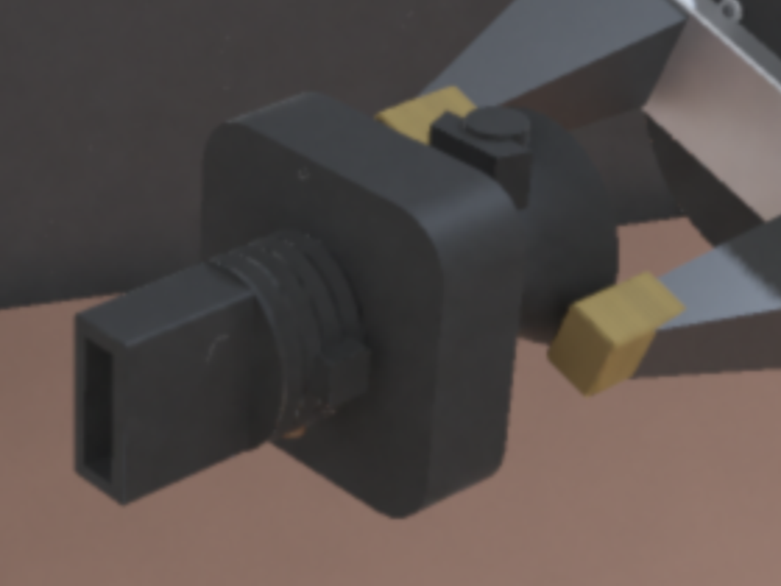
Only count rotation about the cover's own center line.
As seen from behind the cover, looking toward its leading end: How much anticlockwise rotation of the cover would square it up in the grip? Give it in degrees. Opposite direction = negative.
19.5
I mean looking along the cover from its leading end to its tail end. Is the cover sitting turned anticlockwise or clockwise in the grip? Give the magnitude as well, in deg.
19.5° anticlockwise
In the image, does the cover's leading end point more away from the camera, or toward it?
Toward
